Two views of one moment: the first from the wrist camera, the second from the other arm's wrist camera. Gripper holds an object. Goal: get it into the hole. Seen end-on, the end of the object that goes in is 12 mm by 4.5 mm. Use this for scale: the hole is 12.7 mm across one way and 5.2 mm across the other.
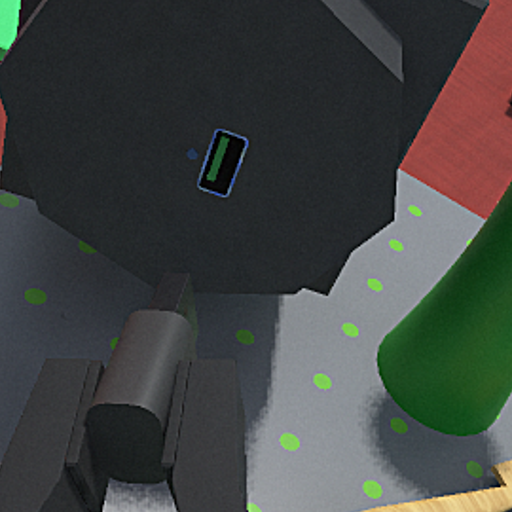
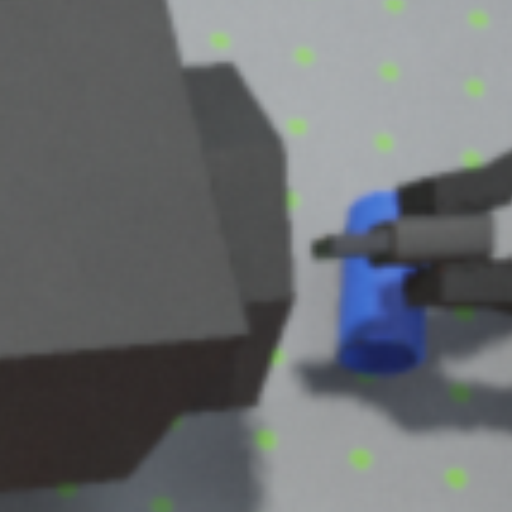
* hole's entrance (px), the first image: (222, 163)
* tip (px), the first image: (181, 302)
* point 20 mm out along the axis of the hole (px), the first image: (206, 235)
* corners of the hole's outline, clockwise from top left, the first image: (217, 129), (247, 140), (226, 195), (198, 186)
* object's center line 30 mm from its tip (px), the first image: (133, 433)
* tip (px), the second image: (321, 247)
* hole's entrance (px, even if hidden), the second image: (210, 234)
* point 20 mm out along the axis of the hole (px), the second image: (305, 226)
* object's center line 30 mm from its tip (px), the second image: (466, 238)
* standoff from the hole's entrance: 27.2 mm
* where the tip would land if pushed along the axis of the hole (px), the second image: (197, 258)
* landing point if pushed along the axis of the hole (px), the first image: (205, 201)
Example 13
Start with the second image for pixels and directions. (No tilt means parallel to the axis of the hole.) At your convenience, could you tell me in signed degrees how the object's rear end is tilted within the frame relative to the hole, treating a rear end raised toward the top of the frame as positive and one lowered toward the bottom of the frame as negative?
-2°
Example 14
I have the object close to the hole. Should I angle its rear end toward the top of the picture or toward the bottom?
Top
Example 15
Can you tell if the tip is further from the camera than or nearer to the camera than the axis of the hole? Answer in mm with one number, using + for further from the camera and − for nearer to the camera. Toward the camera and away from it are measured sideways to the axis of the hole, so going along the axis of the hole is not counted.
7.8
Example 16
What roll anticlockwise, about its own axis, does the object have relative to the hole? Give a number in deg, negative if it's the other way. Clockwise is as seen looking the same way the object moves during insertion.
23
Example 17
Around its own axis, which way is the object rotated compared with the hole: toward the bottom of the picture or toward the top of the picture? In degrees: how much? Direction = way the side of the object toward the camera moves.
down, 23°
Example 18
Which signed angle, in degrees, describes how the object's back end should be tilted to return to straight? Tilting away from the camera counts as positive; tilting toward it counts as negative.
+7°
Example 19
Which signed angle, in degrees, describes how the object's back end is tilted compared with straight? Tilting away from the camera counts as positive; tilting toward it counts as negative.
-7°
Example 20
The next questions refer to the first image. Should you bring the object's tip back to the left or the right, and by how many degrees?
The left, 4°
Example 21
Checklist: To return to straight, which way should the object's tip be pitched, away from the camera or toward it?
The tip should be pitched 6° toward the camera.
